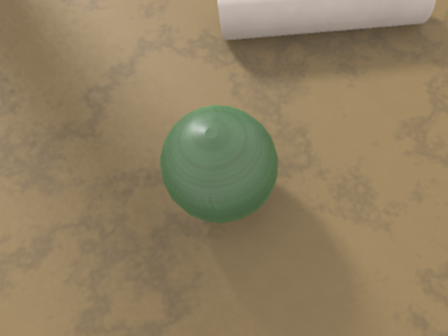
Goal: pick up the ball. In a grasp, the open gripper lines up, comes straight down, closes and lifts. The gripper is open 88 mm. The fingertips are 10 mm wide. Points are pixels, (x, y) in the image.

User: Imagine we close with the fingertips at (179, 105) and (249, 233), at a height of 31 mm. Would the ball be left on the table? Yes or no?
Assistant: No
